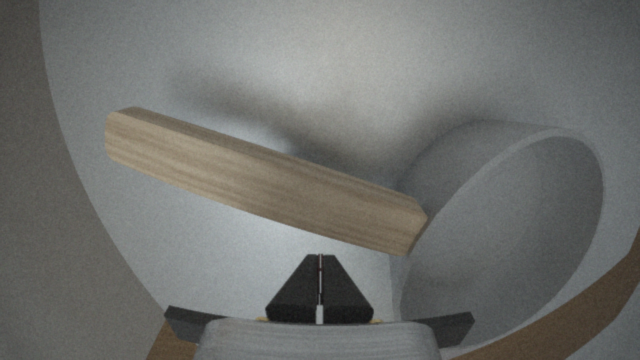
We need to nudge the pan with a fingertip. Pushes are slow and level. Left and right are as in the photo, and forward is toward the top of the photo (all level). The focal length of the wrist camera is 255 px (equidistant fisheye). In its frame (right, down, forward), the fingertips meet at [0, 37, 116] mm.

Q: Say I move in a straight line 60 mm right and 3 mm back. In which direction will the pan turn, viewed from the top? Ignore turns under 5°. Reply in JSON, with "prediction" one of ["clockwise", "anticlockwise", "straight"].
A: {"prediction": "straight"}

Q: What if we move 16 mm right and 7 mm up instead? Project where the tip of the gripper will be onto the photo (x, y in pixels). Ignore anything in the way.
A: [355, 268]

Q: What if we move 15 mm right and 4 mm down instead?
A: [352, 254]
